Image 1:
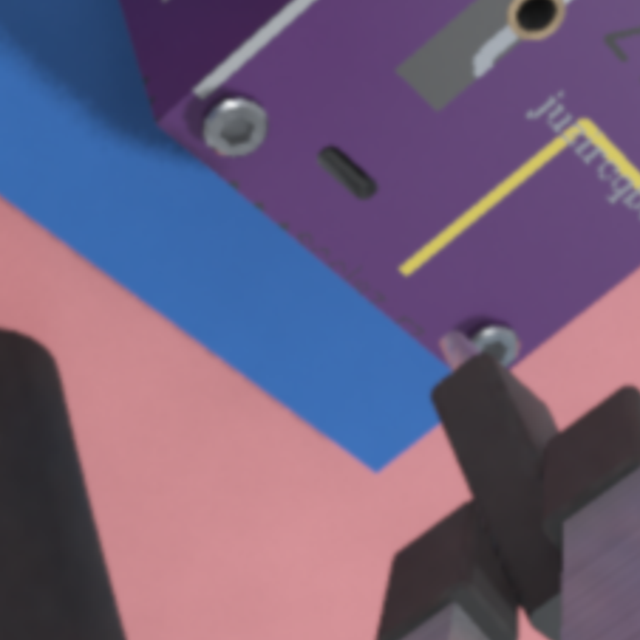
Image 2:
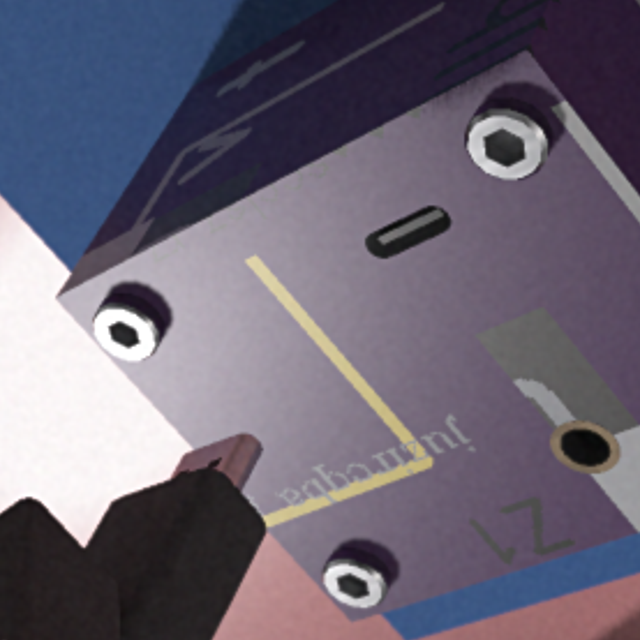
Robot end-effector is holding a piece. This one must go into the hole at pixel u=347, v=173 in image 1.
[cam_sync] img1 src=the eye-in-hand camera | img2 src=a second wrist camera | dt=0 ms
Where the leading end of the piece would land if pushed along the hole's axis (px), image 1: [412, 228]
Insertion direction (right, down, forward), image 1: [-0.27, -0.67, 0.69]
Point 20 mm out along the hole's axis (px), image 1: [394, 286]
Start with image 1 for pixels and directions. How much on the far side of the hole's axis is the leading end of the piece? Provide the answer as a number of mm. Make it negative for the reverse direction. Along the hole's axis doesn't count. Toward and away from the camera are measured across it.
10.1
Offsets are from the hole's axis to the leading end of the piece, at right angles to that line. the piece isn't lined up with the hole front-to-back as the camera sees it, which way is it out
back, away from the camera
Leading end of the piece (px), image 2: [222, 452]
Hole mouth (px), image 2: [407, 232]
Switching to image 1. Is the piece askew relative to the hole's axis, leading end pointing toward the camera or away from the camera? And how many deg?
1° toward
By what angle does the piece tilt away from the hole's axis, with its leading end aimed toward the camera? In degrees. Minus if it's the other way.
1
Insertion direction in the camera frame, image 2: [0.38, -0.67, 0.64]
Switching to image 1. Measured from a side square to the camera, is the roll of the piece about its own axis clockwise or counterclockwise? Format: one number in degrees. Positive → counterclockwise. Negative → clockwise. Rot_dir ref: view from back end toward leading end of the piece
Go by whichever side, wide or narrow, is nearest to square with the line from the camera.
18
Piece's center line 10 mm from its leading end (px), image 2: [174, 540]
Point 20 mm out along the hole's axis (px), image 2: [330, 390]
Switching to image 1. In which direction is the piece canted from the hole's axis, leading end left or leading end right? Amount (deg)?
1° left
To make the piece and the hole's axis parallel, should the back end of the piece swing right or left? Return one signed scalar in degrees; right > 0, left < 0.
-1
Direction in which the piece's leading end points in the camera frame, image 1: [-0.29, -0.68, 0.67]
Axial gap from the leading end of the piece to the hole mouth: 22.2 mm
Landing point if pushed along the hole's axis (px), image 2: [313, 280]
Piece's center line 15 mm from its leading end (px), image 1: [513, 453]
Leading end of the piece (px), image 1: [468, 354]
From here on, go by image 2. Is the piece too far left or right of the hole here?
left
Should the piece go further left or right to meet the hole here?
right
